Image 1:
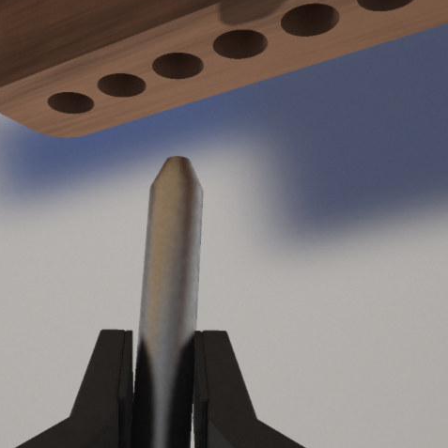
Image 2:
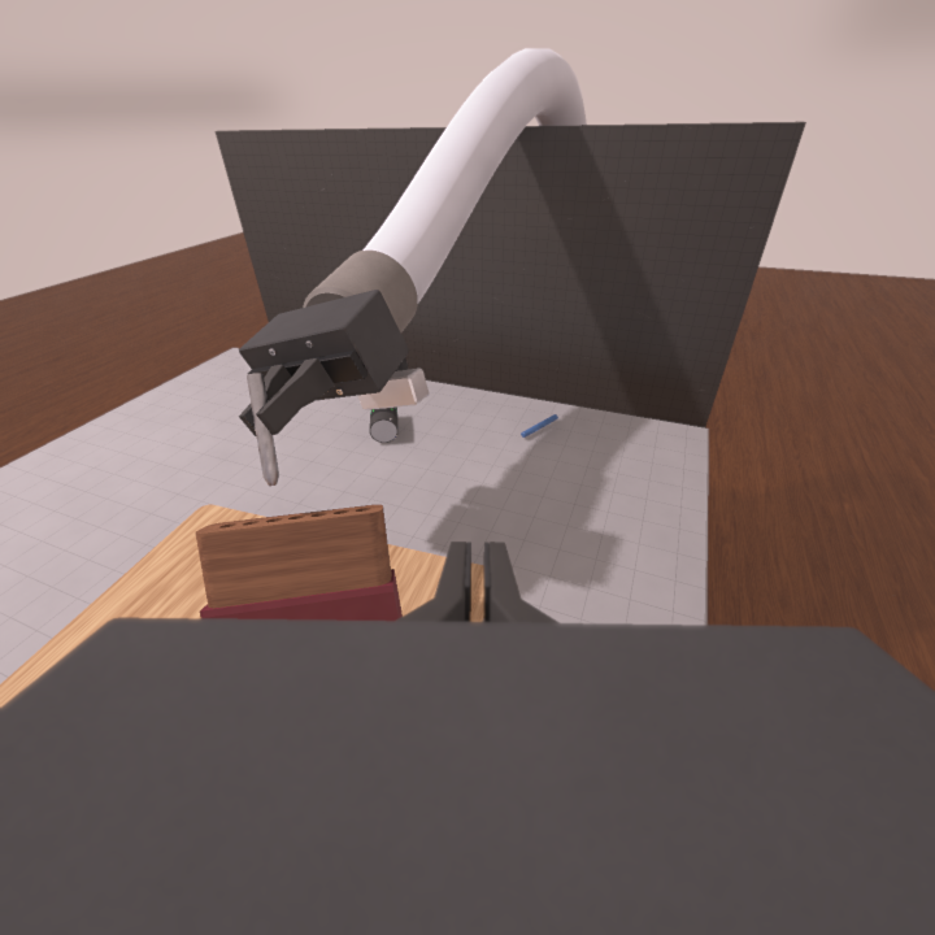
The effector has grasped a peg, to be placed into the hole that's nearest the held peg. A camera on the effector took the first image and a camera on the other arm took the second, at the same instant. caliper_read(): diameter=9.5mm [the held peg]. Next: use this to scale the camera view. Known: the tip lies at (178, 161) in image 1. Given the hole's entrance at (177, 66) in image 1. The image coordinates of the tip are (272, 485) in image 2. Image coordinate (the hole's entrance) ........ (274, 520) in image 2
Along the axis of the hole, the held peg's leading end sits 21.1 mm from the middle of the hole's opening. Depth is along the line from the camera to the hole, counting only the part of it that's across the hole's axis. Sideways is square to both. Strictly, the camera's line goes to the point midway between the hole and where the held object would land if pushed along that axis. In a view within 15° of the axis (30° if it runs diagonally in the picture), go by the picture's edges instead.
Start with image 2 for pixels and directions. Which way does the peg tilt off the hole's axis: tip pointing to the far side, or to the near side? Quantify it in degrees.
Near side, 4.0°

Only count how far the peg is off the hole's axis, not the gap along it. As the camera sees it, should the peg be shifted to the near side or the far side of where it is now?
the near side

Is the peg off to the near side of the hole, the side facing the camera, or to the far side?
far

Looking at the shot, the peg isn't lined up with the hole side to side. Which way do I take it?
Left

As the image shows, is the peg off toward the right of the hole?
Yes
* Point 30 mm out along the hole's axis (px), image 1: (178, 213)
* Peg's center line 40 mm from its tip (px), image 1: (163, 388)
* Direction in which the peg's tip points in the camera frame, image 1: [0.07, -0.93, 0.36]
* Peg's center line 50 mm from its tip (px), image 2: (259, 404)
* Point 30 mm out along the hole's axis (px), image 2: (266, 472)
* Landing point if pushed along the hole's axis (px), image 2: (277, 519)
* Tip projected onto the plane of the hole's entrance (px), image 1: (178, 58)
